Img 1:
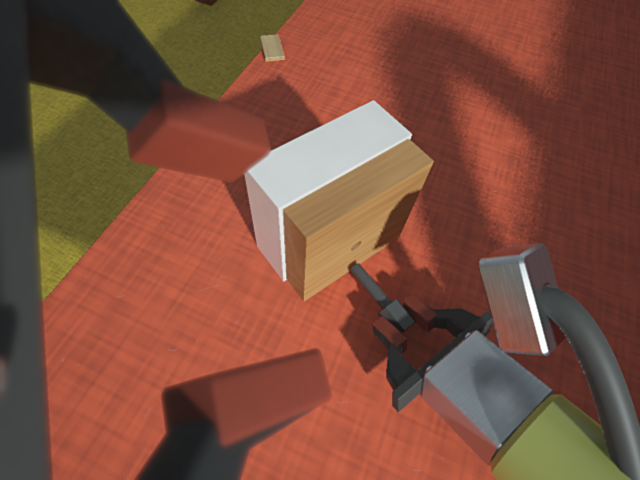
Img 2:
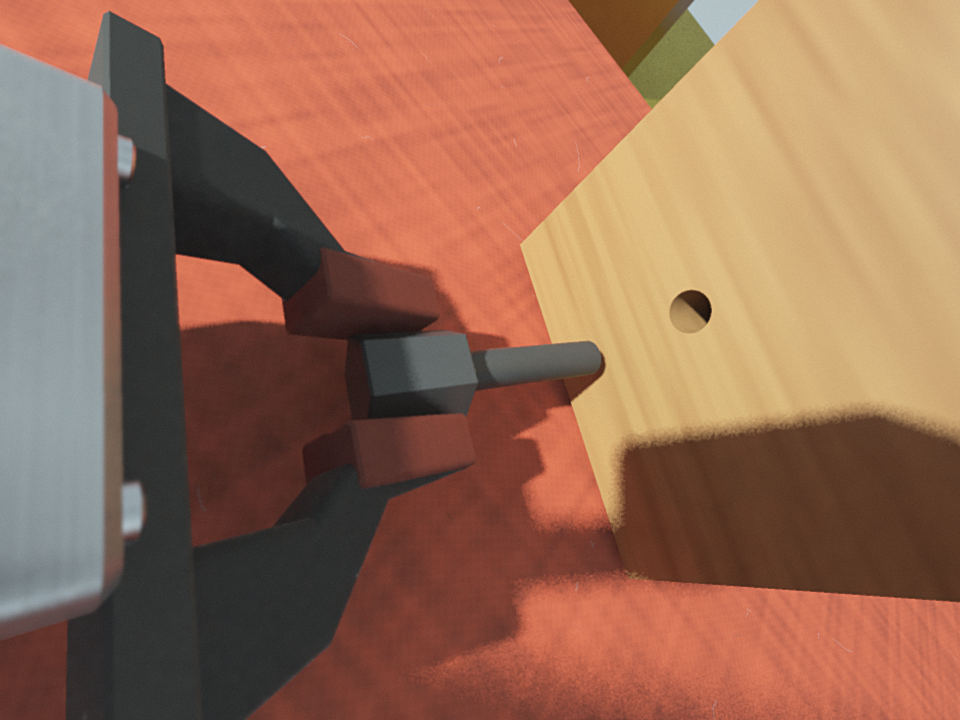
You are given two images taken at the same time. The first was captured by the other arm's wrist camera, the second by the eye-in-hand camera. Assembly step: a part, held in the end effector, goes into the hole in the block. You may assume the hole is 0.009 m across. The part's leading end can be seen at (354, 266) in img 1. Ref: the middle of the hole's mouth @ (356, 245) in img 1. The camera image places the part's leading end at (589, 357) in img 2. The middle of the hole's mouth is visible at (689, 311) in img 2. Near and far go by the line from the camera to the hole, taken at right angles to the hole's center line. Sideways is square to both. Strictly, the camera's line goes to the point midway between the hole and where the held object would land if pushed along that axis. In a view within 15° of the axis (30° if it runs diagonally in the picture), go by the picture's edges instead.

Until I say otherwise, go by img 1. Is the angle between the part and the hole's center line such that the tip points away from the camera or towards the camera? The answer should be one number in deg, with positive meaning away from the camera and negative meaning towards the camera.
-3
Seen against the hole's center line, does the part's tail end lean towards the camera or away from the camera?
away
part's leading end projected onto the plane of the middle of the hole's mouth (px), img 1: (351, 262)
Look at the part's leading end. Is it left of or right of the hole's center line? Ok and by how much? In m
0.0105 m left
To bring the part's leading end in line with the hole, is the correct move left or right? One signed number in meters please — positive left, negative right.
-0.0105
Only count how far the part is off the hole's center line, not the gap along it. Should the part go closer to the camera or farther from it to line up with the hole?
Closer
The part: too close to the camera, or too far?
Too far
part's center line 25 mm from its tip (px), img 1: (376, 292)
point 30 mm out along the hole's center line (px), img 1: (384, 278)
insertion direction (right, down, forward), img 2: [0.83, -0.06, 0.55]
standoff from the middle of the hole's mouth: 0.0038 m
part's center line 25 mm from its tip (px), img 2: (507, 366)
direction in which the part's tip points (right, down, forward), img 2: [0.86, -0.09, 0.50]
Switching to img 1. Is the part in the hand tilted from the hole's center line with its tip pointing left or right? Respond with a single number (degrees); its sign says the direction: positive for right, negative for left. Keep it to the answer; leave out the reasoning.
1
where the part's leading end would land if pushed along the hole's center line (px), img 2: (600, 356)
